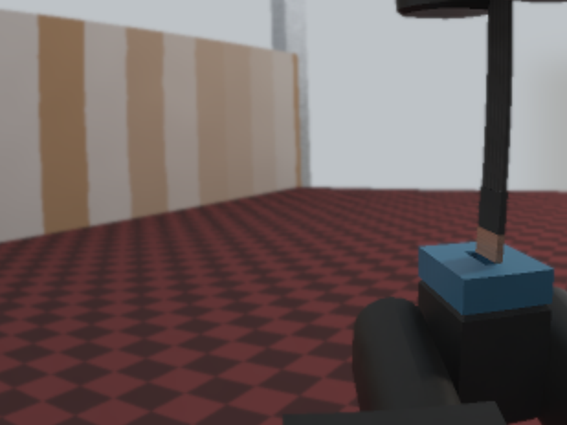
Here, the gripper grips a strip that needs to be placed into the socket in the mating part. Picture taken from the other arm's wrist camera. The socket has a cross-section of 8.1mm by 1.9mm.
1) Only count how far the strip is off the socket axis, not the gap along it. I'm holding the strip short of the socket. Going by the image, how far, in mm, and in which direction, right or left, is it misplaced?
1 mm, right

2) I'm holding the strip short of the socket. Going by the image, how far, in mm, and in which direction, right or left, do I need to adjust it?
1 mm, left

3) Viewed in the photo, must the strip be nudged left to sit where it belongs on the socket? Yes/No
Yes

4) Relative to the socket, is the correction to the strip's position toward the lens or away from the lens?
Away from the lens

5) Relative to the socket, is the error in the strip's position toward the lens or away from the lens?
Toward the lens

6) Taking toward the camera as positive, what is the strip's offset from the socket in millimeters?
2 mm

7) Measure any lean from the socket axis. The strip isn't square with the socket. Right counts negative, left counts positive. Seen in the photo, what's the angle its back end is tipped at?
-3°
